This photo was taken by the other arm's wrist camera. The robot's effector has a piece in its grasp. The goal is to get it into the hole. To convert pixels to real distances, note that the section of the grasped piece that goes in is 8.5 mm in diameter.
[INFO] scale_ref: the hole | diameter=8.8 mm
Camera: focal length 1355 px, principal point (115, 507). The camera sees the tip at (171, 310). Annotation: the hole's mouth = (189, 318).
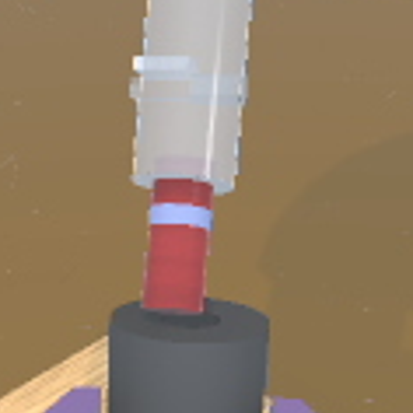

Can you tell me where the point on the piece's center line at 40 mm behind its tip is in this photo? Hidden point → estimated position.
(197, 17)

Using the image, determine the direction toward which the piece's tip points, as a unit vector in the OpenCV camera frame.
[-0.09, 0.99, 0.05]

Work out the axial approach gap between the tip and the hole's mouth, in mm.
2 mm

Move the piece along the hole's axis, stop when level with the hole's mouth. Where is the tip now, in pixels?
(171, 322)

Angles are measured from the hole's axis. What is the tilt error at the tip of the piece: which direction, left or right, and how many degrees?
Left, 2°

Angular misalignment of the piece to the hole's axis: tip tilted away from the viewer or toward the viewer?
toward

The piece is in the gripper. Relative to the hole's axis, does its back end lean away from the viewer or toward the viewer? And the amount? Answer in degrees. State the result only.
away, 22°
